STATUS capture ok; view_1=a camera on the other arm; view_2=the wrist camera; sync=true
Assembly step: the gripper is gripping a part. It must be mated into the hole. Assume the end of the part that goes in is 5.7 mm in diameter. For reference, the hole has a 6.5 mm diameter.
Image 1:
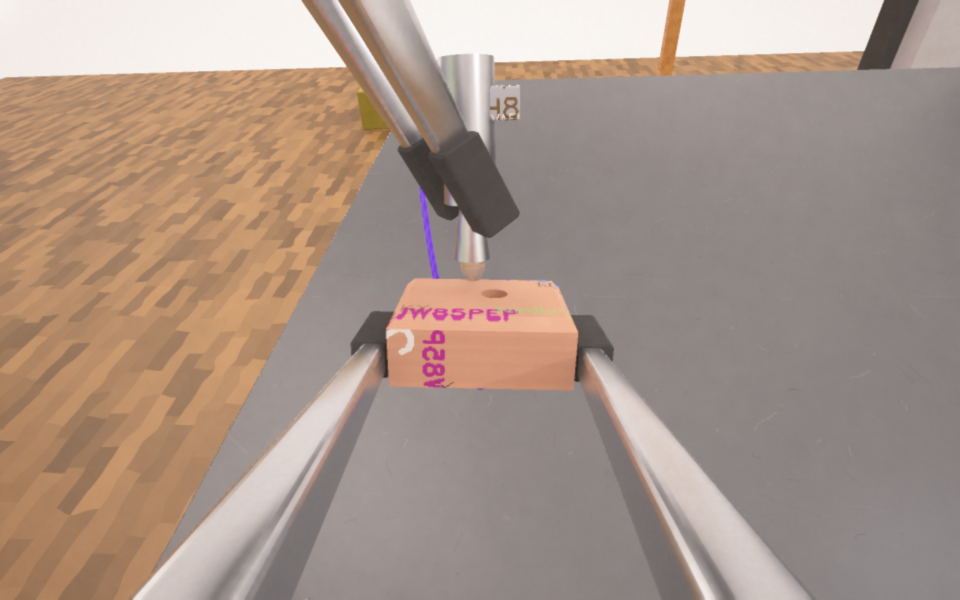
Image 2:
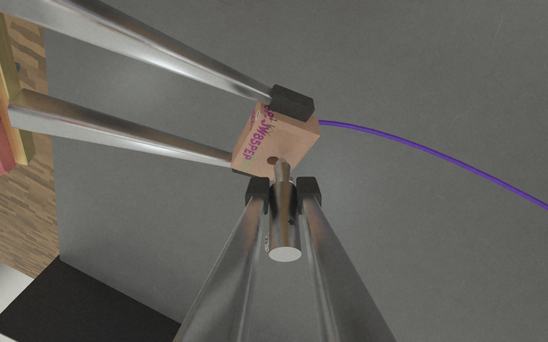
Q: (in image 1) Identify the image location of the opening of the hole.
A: (494, 293)
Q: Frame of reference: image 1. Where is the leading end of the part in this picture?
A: (473, 279)
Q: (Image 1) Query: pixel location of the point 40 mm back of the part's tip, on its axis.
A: (467, 101)
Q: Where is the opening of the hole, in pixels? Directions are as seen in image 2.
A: (273, 160)
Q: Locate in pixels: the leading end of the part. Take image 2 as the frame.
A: (281, 160)
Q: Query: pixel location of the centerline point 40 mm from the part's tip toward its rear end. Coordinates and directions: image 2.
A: (284, 233)
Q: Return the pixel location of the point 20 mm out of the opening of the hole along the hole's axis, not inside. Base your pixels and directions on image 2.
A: (272, 193)
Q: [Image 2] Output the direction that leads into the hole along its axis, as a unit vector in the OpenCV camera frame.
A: [0.02, -0.75, 0.66]
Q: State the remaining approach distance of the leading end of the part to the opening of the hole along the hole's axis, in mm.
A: 2.8 mm
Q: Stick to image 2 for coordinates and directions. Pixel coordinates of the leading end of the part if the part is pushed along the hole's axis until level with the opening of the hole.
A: (281, 155)
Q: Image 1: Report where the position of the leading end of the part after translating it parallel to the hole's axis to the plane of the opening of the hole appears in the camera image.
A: (472, 290)
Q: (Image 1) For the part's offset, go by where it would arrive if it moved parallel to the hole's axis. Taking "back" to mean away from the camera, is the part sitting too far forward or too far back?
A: too far back
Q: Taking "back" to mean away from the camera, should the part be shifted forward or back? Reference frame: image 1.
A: forward
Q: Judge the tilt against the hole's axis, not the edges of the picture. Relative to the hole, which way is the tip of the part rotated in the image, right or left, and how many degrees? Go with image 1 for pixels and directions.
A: Right, 2.4 degrees
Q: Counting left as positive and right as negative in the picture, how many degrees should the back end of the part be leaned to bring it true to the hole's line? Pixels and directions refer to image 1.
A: -2.4°
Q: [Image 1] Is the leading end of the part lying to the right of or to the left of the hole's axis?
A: left
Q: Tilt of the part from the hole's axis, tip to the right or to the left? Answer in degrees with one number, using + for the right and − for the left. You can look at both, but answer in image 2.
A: -1.3
